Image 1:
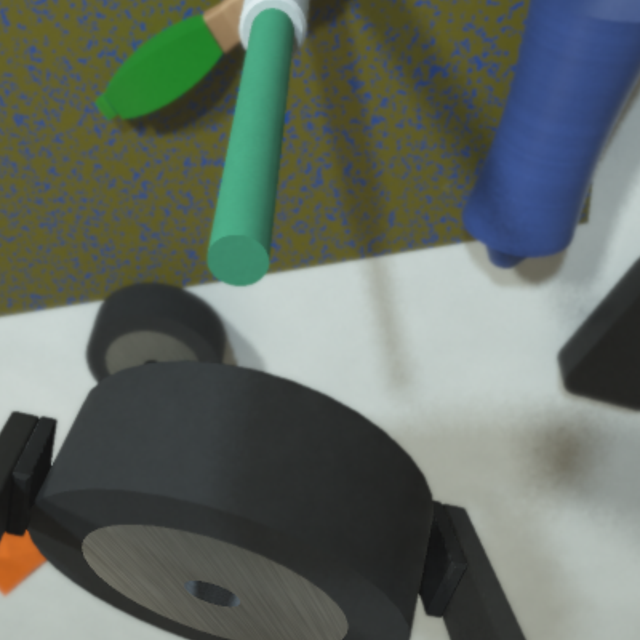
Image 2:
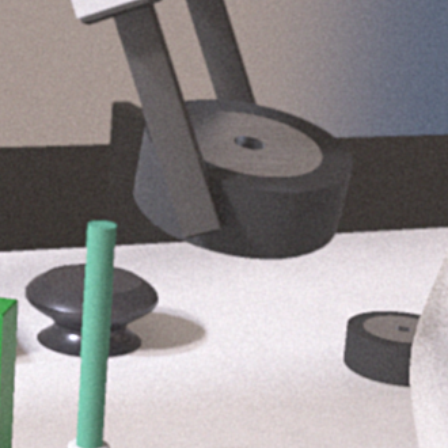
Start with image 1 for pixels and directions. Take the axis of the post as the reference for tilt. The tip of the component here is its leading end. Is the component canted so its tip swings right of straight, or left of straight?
Right
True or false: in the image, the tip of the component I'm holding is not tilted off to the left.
True
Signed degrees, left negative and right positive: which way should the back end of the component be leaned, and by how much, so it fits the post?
+10.9°
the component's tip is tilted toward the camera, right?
yes
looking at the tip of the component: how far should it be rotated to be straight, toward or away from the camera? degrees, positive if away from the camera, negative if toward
+7.7°
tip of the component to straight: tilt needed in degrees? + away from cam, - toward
+7.7°
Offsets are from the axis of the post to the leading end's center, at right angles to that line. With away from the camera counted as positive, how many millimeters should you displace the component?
-32.4 mm
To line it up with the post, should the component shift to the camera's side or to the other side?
the camera's side
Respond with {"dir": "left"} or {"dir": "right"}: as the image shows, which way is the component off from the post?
{"dir": "right"}
